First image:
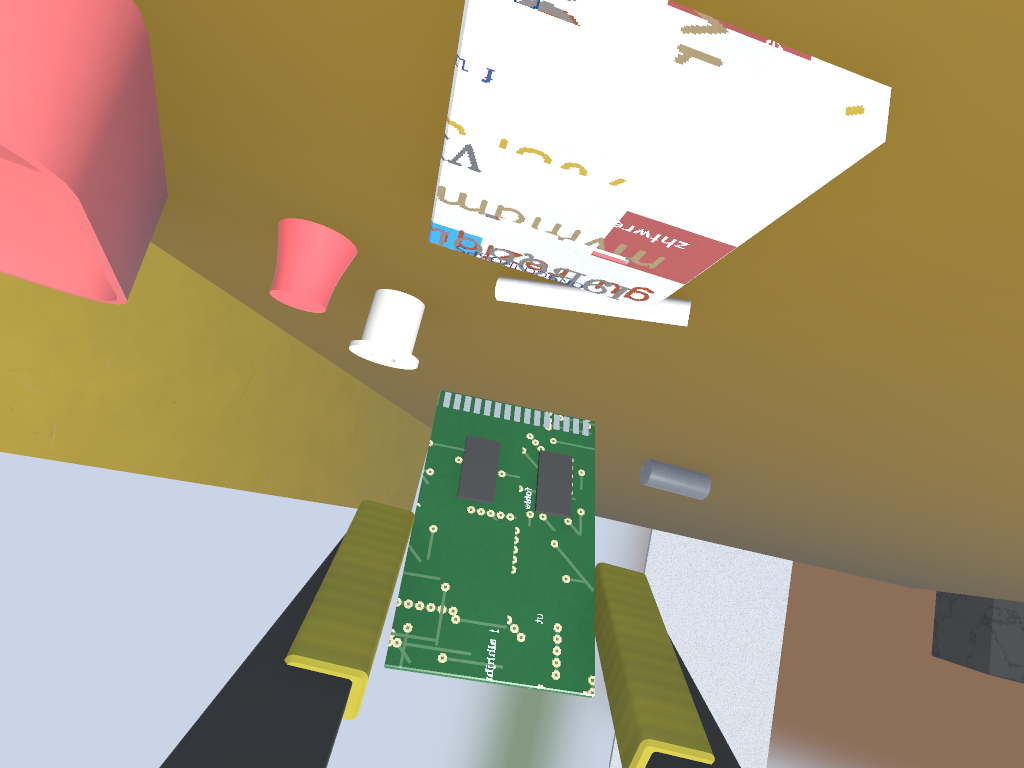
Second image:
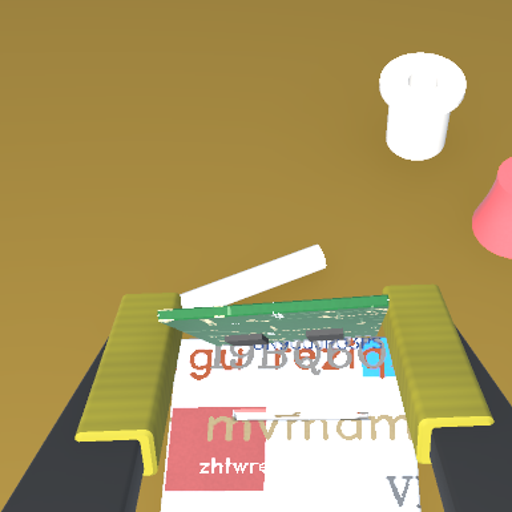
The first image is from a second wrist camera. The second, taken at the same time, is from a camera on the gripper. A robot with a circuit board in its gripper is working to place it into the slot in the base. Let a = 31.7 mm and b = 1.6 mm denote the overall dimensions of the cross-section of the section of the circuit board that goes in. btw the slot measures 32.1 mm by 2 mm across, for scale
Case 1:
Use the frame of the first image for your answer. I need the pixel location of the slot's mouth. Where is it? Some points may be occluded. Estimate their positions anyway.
(557, 239)
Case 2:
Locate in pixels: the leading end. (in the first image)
(518, 407)
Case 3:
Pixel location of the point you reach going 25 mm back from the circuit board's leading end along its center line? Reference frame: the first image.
(506, 522)
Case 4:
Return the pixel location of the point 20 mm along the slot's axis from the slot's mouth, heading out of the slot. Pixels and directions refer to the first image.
(536, 326)
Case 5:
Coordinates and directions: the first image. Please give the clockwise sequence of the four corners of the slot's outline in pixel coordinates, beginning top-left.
(485, 214), (628, 259), (624, 263), (484, 218)
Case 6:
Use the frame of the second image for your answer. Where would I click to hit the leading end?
(296, 337)
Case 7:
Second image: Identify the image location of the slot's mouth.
(301, 414)
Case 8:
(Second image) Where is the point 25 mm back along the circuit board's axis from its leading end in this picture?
(287, 325)
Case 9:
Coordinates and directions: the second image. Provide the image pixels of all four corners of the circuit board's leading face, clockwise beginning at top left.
(217, 338), (375, 328), (376, 336), (217, 346)
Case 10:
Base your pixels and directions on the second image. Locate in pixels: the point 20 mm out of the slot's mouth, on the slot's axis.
(299, 375)
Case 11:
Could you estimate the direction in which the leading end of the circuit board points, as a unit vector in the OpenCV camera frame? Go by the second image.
[0.03, 0.09, 1.00]
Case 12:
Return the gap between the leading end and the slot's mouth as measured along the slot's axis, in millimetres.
38
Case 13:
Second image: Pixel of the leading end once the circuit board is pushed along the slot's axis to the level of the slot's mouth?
(301, 418)
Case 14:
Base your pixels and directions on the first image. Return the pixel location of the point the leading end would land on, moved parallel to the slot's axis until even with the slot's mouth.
(558, 237)
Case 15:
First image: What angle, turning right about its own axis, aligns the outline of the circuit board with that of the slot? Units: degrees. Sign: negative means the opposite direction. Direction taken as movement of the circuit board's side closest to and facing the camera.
3
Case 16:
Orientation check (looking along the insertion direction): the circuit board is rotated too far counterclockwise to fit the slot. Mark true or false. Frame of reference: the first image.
True
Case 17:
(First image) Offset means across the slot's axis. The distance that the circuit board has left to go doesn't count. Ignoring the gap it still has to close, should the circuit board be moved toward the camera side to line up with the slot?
No
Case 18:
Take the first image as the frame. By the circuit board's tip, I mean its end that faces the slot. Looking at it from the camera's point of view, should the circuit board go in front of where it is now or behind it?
behind
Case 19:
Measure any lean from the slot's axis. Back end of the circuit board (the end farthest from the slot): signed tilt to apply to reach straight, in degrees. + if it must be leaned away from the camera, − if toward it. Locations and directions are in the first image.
26°
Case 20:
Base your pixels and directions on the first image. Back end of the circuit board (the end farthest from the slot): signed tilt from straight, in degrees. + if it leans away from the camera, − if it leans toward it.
-26°
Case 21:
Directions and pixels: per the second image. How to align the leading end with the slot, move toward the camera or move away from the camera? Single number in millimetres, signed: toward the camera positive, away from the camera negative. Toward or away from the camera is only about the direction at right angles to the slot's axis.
-1
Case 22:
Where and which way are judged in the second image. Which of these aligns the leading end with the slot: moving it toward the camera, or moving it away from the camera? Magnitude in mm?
1 mm away
